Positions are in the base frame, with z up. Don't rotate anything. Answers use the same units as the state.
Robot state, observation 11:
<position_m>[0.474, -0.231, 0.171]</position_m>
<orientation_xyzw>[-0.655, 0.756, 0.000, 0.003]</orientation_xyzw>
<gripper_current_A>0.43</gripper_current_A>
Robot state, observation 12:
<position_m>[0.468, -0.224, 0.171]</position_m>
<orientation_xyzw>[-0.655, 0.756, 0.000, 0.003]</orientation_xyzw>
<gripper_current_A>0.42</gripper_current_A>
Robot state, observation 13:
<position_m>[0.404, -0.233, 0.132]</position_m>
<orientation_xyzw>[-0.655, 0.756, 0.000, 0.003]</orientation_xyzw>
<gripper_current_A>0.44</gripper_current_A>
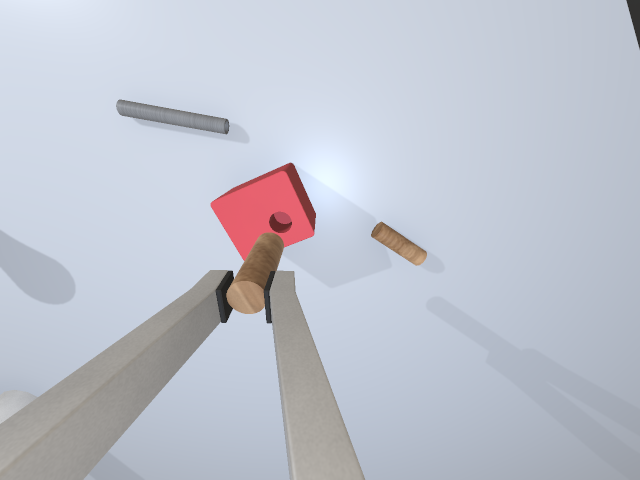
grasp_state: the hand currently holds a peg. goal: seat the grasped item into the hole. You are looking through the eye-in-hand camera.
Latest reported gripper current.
0.44 A

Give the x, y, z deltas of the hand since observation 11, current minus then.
[-0.070, -0.002, -0.039]

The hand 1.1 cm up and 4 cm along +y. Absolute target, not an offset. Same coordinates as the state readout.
[0.404, -0.193, 0.143]
